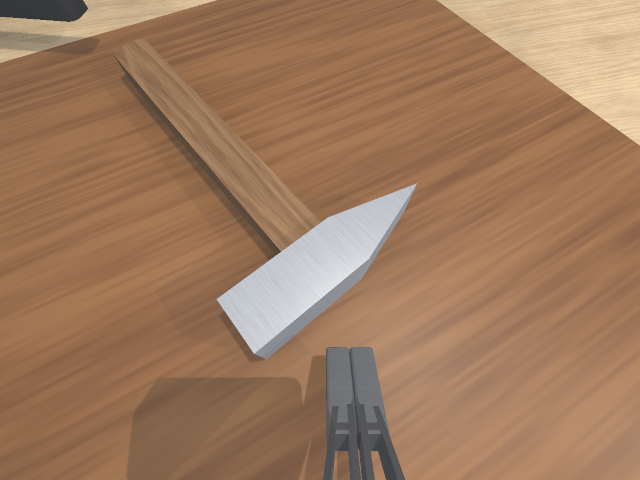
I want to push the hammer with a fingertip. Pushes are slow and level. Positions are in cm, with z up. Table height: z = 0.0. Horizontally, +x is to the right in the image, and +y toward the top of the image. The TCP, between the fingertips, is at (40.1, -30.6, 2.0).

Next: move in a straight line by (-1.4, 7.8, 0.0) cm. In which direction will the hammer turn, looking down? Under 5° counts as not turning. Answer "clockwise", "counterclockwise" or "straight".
counterclockwise
